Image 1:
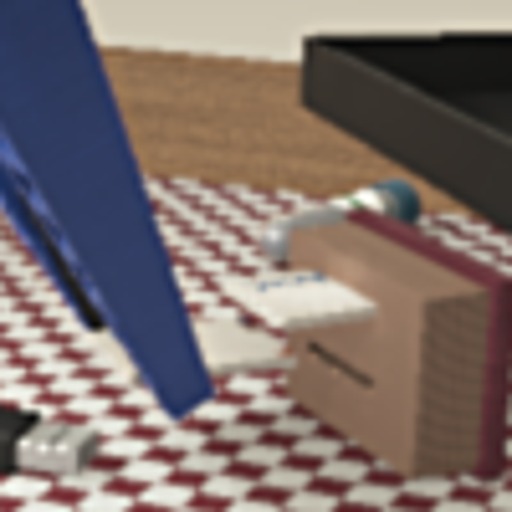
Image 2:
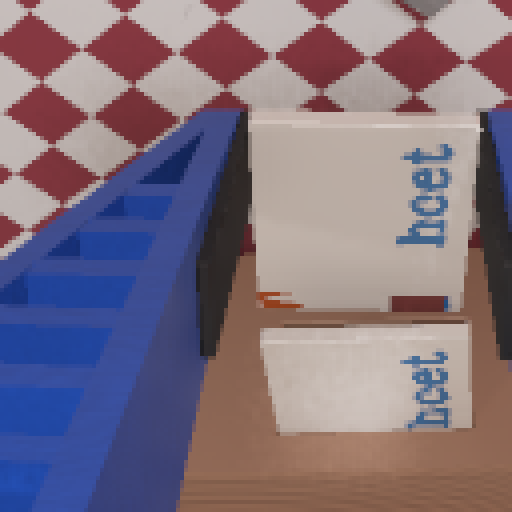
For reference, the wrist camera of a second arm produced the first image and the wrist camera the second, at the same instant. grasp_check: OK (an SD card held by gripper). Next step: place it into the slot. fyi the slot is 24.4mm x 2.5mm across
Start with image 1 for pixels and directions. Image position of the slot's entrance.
(338, 365)
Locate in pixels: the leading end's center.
(271, 340)
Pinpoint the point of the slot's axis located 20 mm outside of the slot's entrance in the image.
(246, 380)
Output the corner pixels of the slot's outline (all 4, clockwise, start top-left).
(308, 340), (371, 380), (371, 392), (307, 352)
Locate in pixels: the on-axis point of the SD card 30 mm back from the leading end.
(118, 357)
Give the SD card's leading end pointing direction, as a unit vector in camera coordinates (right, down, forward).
[0.94, -0.14, 0.31]
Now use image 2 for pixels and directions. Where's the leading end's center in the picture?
(359, 304)
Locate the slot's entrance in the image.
(375, 328)
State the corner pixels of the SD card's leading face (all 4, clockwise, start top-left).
(260, 295), (459, 299), (460, 313), (259, 308)
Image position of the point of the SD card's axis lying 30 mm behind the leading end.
(364, 131)
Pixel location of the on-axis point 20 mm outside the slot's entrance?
(365, 231)
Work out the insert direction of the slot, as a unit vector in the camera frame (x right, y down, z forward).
[0.05, 0.77, 0.64]
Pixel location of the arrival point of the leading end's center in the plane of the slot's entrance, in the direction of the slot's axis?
(368, 376)
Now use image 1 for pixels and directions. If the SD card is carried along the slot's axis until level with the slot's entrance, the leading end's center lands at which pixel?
(342, 329)
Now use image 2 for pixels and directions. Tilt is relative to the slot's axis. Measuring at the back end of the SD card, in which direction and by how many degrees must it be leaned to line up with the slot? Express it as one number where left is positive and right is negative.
+4.8°
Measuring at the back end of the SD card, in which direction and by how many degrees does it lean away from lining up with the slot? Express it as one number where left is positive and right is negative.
-4.8°
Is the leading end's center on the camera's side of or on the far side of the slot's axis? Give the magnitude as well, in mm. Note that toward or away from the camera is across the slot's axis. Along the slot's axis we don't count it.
camera's side, 7.6 mm
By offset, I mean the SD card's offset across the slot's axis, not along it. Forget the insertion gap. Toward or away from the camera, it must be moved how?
Away from the camera
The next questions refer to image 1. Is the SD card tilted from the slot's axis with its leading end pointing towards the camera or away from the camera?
towards
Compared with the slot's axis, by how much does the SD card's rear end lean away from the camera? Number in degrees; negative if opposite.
4.4
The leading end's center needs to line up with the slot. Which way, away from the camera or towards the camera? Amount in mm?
away, 3.8 mm
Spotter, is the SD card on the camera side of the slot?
Yes
